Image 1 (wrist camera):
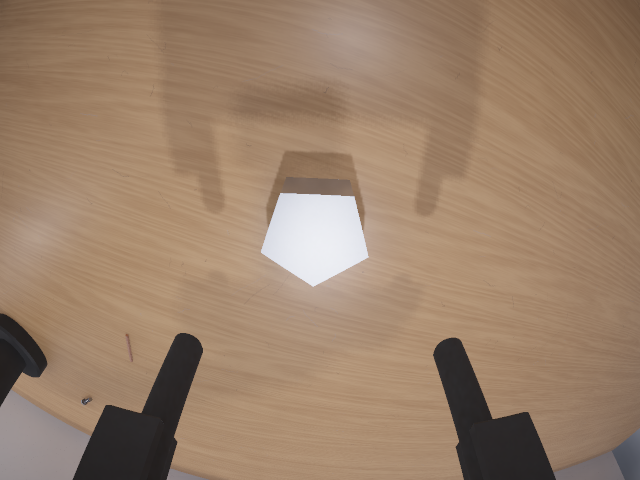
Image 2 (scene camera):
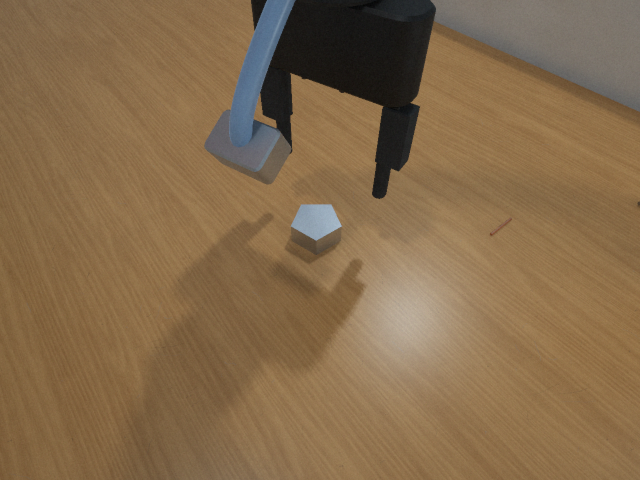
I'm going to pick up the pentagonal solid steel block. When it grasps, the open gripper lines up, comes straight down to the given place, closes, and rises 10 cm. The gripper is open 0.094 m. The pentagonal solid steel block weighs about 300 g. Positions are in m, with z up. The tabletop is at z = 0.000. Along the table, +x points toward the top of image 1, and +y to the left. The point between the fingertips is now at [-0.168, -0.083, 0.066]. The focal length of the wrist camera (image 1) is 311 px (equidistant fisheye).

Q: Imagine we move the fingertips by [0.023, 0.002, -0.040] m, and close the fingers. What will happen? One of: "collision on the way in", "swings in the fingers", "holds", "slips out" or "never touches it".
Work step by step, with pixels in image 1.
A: Open fingertips: [213, 248] and [416, 251]
Their height above the table: 0.026 m
Way in: clear.
Between the pads: nothing. They close 0.003 m short of it.
Answer: never touches it

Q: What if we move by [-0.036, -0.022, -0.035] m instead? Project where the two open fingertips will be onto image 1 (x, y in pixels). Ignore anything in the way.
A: [273, 345] and [439, 343]

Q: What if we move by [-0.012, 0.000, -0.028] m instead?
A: [223, 321] and [414, 324]
